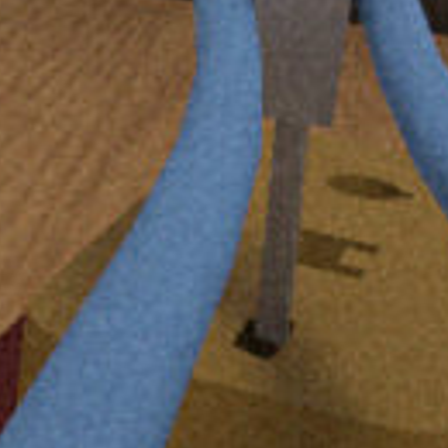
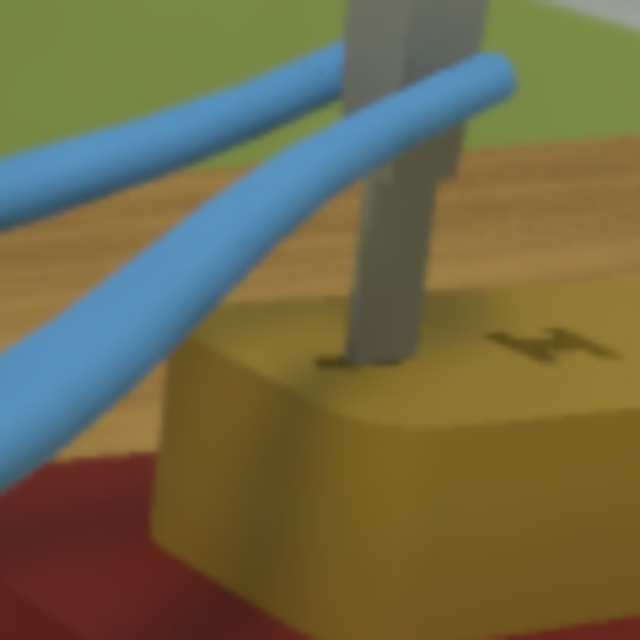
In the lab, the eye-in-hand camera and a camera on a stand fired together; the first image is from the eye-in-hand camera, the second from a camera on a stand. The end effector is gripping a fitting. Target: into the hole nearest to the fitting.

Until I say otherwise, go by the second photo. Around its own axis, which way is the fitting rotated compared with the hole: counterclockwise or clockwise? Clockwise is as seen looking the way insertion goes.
counterclockwise
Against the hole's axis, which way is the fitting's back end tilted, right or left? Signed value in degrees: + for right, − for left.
0
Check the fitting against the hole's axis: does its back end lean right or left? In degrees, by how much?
0 degrees
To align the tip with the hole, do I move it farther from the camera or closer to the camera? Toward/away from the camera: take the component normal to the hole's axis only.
closer
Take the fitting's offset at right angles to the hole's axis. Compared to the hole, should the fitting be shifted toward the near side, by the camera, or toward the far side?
Toward the near side, 1 mm.
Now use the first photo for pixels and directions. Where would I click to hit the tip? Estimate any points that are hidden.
[273, 325]
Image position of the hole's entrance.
[262, 335]
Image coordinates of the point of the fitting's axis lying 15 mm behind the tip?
[290, 145]
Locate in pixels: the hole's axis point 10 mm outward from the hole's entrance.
[273, 213]
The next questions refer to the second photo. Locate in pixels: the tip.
[375, 358]
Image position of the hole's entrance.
[353, 360]
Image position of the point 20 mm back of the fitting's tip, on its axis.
[400, 152]
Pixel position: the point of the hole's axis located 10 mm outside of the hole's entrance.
[365, 257]
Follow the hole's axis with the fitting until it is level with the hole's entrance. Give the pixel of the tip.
[375, 360]
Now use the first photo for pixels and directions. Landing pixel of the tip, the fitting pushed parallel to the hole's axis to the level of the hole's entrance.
[273, 327]
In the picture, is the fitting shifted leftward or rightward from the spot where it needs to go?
It's shifted rightward.
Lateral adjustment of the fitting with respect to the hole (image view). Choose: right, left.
Left
